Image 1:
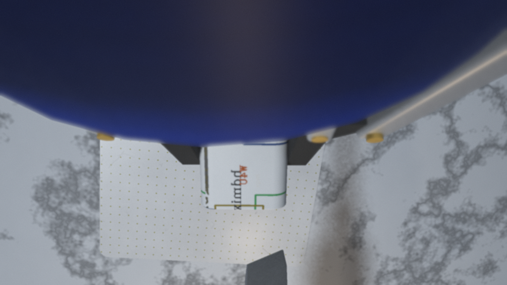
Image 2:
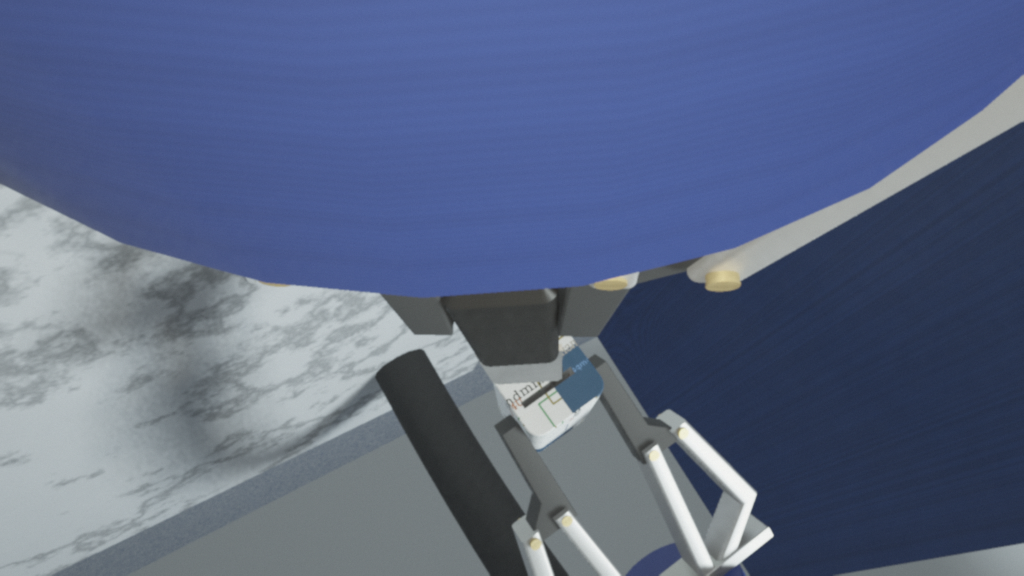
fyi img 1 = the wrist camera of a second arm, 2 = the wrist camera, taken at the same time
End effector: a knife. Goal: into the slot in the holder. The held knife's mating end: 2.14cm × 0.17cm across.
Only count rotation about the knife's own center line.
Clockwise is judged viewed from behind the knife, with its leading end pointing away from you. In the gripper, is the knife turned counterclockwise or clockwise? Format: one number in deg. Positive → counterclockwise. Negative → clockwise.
4
